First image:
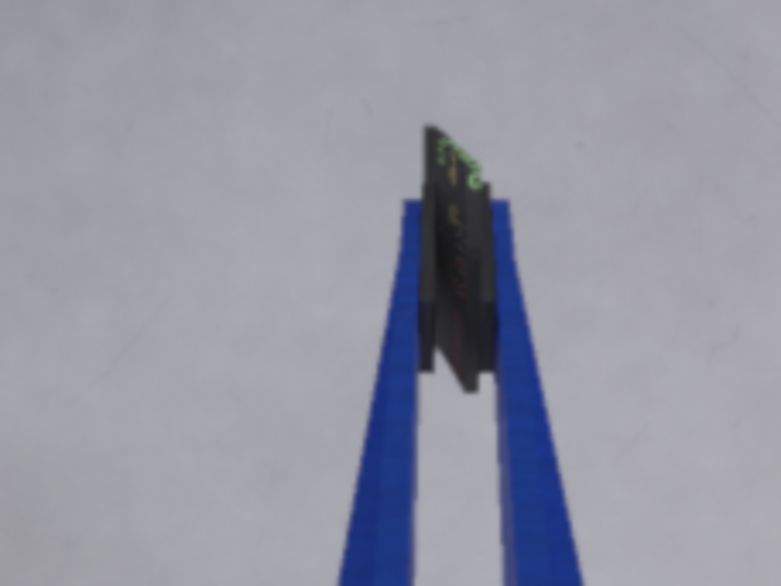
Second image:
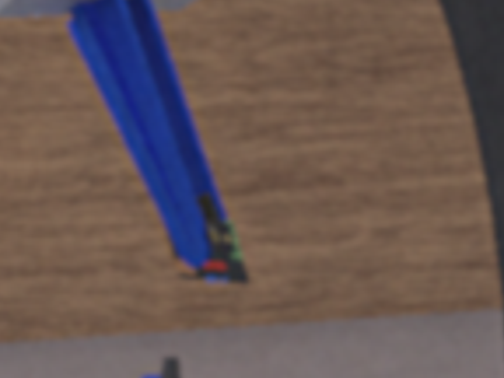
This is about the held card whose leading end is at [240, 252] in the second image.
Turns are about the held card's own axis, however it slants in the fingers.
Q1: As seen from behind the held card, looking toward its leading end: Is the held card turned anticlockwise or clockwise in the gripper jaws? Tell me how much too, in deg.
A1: 14° clockwise
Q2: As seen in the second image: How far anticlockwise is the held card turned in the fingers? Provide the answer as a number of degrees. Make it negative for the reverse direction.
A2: 14
